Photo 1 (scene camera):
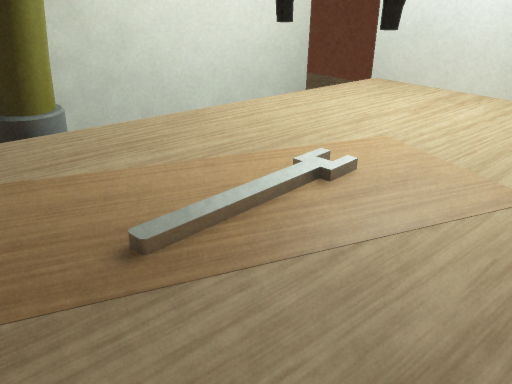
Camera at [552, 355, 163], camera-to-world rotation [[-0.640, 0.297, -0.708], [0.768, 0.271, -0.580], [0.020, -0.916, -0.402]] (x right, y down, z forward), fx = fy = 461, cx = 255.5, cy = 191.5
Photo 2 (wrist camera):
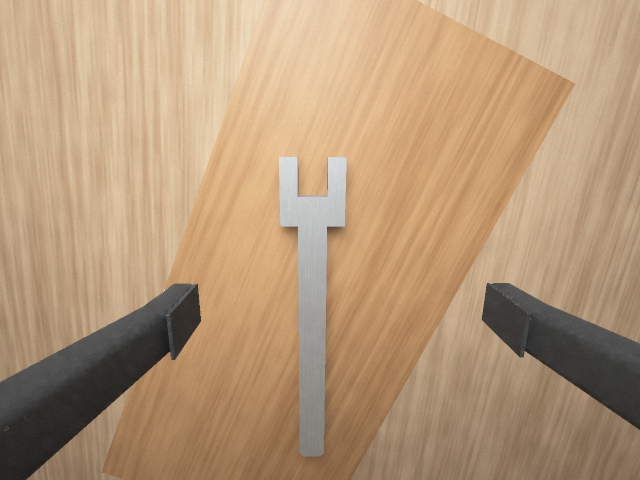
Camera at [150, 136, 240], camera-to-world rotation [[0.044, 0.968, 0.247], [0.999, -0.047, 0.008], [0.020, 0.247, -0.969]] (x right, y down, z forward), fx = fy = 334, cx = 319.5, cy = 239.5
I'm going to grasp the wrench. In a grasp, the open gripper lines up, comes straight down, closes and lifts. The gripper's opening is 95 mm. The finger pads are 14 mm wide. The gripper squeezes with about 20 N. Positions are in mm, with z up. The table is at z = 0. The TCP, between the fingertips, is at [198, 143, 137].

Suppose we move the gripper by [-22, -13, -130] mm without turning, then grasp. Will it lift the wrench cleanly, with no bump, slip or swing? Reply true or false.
false

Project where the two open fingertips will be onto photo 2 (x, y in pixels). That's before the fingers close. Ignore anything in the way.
[238, 193] and [375, 193]

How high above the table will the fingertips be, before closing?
7 mm

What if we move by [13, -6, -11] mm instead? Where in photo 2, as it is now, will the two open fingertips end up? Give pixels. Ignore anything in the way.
[198, 323] and [450, 322]

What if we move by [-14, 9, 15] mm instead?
[209, 277] and [546, 277]

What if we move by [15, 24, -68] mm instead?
[289, 271] and [463, 271]

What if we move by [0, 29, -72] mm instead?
[298, 243] and [472, 243]
